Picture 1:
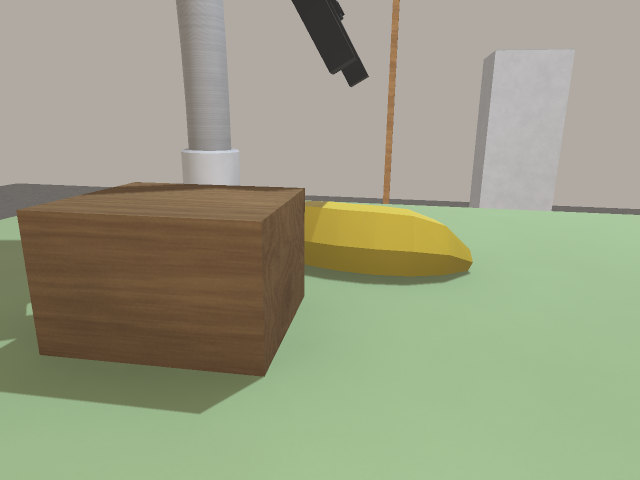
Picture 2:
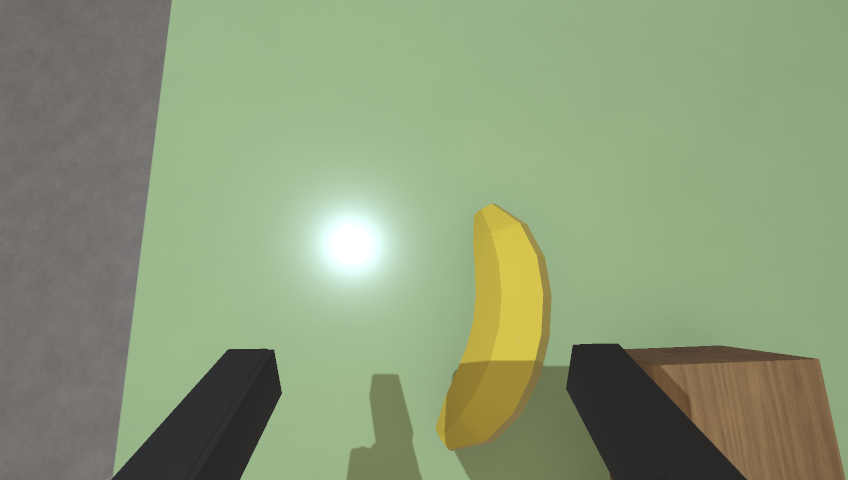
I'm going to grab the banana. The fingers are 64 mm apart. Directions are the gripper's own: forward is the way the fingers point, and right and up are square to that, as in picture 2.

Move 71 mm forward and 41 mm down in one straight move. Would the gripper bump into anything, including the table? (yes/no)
yes

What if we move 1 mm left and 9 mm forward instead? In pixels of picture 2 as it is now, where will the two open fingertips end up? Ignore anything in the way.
[287, 345] and [549, 341]

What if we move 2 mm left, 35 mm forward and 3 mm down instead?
[315, 301] and [518, 298]

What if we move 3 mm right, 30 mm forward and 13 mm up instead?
[322, 262] and [544, 259]

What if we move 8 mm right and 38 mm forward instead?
[347, 289] and [547, 286]

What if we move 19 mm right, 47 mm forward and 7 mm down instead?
[386, 296] and [569, 293]

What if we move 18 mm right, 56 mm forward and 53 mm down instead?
[391, 383] and [545, 381]

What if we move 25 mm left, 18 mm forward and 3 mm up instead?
[209, 314] and [451, 310]
